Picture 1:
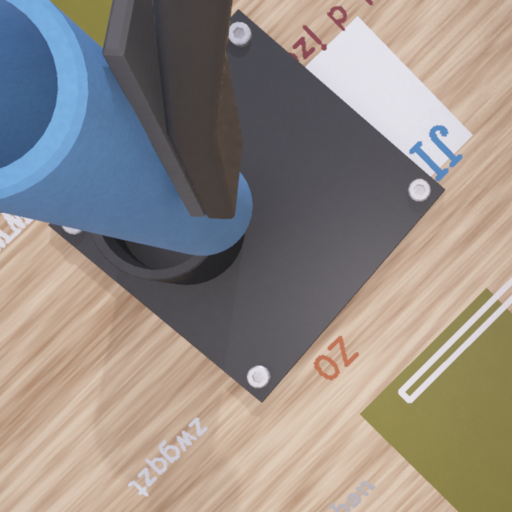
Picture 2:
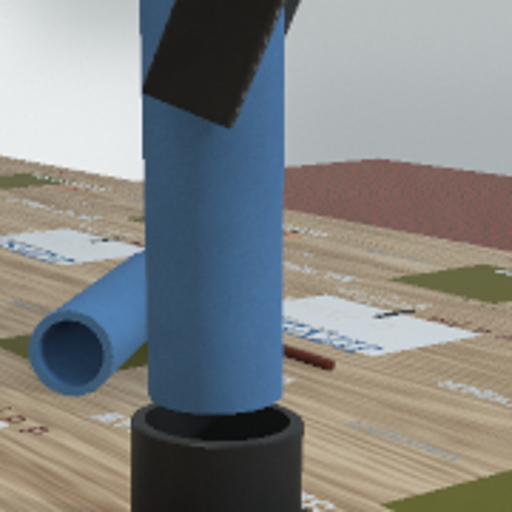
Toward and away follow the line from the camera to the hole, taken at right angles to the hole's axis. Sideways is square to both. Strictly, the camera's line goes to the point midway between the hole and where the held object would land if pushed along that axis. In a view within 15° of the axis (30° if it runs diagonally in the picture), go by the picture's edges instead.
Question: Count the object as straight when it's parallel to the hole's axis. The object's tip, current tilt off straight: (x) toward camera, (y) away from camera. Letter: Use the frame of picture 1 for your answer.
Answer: y

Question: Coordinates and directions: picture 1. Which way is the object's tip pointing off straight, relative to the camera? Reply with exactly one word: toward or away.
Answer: away

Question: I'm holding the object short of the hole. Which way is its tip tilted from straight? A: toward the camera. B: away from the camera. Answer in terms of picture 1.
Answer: B

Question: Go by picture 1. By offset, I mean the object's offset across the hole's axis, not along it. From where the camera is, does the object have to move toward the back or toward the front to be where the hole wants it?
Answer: back

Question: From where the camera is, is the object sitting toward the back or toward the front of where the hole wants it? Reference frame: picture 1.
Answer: front

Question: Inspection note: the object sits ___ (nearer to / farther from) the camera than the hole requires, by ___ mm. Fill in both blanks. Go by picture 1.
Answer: Nearer to, 11.9 mm

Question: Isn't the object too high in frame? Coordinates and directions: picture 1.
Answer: Yes

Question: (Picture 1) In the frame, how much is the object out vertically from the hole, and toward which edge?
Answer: 7.0 mm, toward the top edge
